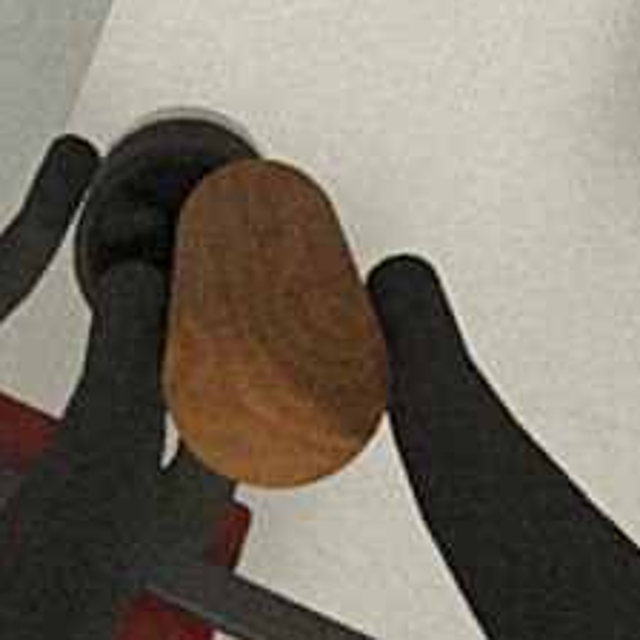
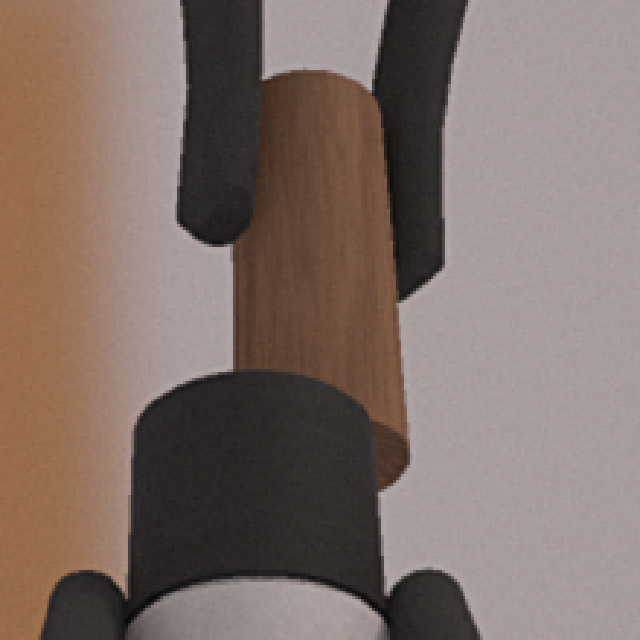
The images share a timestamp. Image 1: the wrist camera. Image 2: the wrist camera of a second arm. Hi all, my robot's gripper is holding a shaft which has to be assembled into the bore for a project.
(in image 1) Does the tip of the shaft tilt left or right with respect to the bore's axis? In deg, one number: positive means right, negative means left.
0

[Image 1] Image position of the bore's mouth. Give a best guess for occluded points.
(180, 253)

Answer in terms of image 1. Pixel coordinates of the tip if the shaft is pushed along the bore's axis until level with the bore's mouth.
(258, 238)

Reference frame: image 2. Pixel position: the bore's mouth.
(253, 435)

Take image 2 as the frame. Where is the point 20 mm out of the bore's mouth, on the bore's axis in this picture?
(250, 257)

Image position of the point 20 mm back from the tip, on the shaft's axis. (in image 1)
(266, 294)

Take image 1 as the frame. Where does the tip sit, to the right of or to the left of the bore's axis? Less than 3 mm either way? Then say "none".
right

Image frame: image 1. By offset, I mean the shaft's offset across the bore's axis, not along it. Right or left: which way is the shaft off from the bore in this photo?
It's off to the right.

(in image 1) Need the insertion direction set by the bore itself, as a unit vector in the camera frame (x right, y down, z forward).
[0.02, -0.06, 1.00]

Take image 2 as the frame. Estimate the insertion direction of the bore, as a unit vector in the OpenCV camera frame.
[0.01, 0.80, -0.61]

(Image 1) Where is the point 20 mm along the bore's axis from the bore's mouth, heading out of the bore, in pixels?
(175, 311)

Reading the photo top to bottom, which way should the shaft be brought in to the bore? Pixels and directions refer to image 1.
Toward the bottom

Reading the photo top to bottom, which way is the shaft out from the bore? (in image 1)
Toward the top

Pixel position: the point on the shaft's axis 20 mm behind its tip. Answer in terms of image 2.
(313, 285)

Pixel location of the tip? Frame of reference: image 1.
(258, 239)

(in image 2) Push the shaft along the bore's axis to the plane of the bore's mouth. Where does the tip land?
(322, 462)

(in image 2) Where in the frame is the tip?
(322, 461)

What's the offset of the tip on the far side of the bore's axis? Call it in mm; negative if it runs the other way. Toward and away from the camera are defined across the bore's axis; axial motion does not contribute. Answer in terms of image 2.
5.0

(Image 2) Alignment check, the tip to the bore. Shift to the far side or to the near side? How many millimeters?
5.0 mm to the near side
